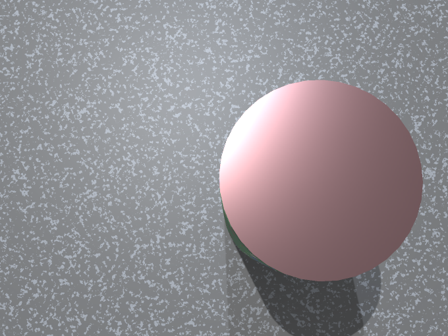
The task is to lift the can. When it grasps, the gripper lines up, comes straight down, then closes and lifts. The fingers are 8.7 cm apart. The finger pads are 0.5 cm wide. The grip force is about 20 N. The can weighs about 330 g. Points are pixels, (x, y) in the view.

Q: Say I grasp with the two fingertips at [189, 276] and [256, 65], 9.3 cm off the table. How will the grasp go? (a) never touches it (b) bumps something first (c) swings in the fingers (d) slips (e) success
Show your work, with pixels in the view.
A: Way in: clear.
The fingers overlap it by 2.9 cm from their tips.
They meet a corner or a slope.
That's too steep for friction to hold.
Answer: d
